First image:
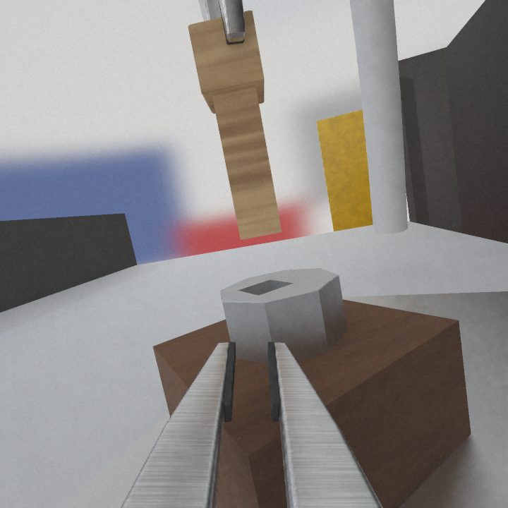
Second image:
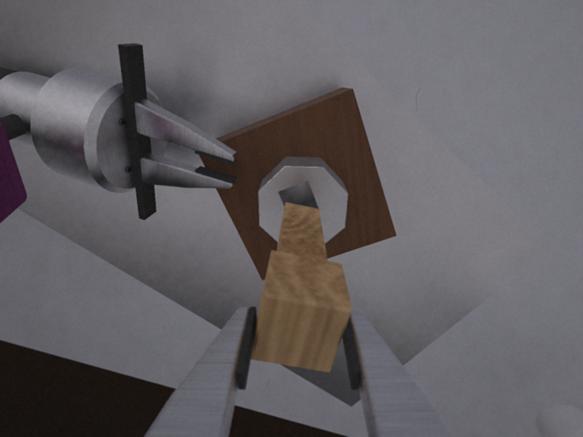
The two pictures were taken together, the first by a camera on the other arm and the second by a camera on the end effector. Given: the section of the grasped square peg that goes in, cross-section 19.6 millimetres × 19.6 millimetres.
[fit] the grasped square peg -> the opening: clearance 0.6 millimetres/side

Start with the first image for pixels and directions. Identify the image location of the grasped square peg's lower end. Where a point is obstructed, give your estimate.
(261, 234)
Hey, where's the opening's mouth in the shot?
(264, 286)
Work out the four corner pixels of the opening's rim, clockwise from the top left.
(237, 290), (270, 279), (293, 283), (258, 295)
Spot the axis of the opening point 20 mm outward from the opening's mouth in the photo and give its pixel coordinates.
(257, 248)
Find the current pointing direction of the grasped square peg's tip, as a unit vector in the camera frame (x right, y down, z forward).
[0.19, 0.97, 0.13]
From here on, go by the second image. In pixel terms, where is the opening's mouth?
(298, 200)
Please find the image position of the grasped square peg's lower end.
(298, 220)
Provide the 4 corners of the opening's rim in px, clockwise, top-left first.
(277, 191), (308, 180), (319, 209), (289, 219)
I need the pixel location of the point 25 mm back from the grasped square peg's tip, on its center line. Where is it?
(298, 240)
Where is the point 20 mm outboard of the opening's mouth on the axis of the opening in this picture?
(298, 211)
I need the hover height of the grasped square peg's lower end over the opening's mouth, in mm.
26.3
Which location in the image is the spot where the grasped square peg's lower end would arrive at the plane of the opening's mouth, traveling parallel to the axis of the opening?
(298, 205)
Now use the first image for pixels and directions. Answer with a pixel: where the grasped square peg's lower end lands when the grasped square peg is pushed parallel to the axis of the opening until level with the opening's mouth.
(271, 285)
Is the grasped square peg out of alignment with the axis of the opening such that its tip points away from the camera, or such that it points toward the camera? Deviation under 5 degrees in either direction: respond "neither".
neither
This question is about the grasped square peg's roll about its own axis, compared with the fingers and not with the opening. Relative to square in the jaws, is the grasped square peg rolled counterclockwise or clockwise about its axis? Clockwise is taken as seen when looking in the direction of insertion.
Clockwise
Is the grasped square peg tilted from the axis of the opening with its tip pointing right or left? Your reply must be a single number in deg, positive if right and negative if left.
0
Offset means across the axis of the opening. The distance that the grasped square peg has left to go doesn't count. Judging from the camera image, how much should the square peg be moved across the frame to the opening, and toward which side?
3.2 mm toward the left
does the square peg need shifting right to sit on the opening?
no
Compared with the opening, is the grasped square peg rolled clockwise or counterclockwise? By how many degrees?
33 degrees clockwise
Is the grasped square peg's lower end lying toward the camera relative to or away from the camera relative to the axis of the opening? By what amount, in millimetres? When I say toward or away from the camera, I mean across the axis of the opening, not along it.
0.6 mm away
